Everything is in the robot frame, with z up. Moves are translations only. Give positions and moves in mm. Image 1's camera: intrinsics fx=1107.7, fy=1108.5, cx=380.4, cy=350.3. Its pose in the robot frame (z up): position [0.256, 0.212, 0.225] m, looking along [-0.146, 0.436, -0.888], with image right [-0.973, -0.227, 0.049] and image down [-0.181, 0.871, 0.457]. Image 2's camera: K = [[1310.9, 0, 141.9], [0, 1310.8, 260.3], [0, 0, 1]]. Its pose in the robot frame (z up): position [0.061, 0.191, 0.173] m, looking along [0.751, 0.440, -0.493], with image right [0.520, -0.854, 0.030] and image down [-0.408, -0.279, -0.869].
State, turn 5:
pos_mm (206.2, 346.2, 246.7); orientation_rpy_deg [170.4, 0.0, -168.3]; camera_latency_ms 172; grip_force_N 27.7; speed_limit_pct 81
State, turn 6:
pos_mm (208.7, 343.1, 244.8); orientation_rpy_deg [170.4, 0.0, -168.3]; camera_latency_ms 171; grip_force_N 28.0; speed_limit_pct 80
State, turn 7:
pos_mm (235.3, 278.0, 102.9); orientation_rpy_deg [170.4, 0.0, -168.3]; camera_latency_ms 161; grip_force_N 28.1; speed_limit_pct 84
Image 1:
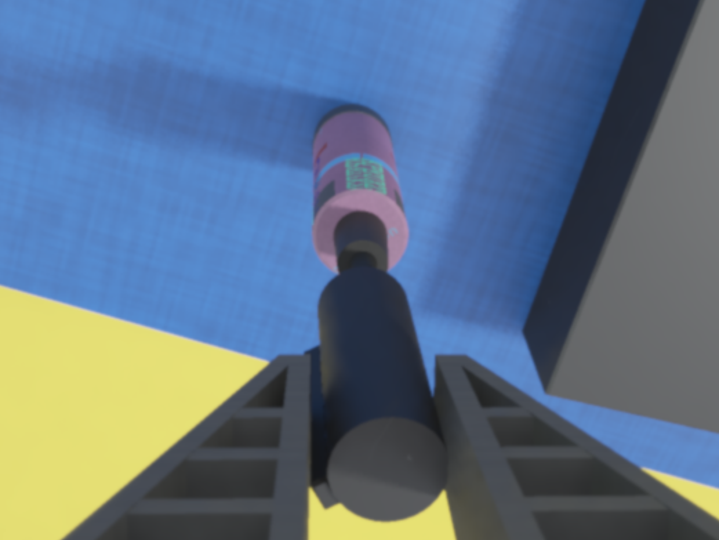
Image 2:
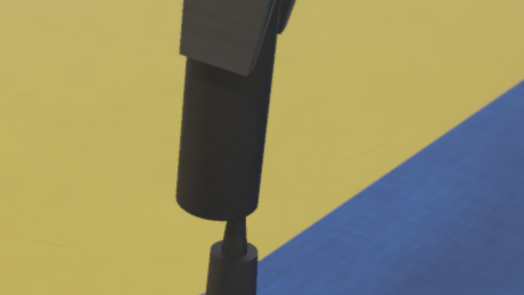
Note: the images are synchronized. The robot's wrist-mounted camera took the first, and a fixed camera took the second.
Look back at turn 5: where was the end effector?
(206.2, 346.2, 246.7)
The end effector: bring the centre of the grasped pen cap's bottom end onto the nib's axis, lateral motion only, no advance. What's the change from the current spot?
(0.5, -3.6, 0.0)
